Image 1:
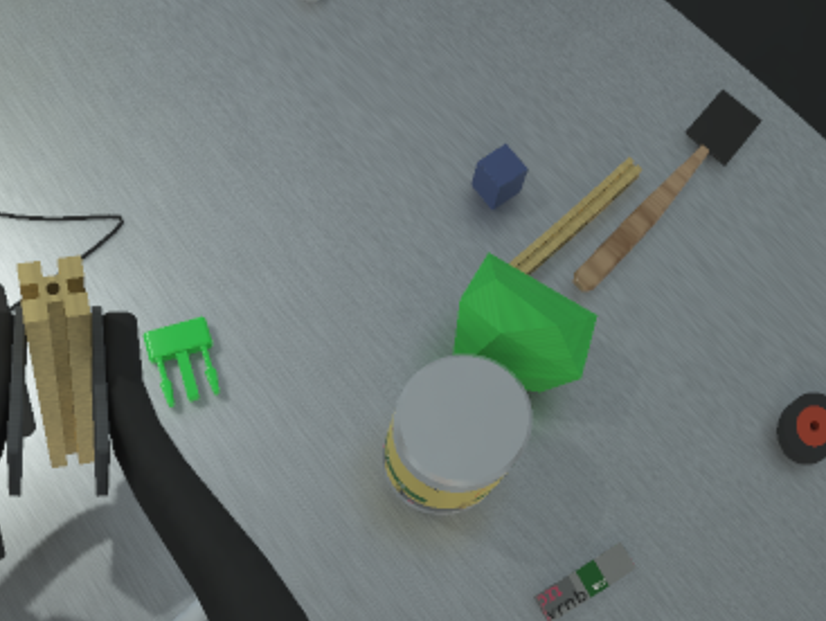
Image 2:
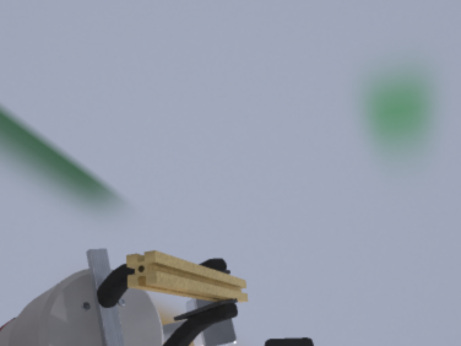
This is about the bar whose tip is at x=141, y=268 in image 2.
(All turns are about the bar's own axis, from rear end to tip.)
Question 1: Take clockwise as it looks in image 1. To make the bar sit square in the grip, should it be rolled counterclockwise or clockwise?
Clockwise
